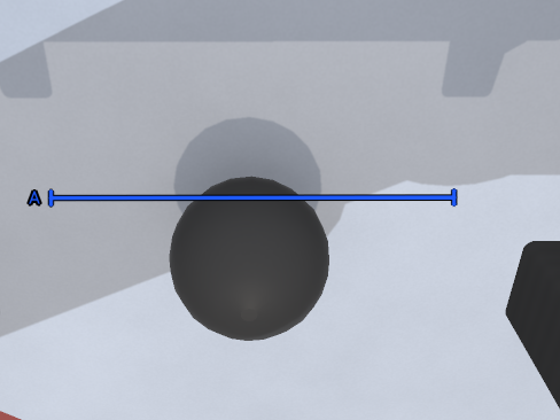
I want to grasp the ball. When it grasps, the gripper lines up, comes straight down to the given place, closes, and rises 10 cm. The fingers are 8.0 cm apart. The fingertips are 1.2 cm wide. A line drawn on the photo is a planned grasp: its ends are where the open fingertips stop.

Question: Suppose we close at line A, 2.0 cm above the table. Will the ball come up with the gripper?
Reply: No
